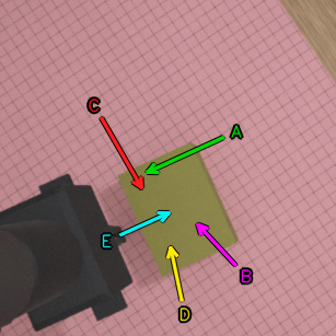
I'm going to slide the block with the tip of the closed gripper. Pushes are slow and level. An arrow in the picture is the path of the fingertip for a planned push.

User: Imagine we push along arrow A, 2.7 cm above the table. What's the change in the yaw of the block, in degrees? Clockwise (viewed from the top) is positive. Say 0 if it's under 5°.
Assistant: -37
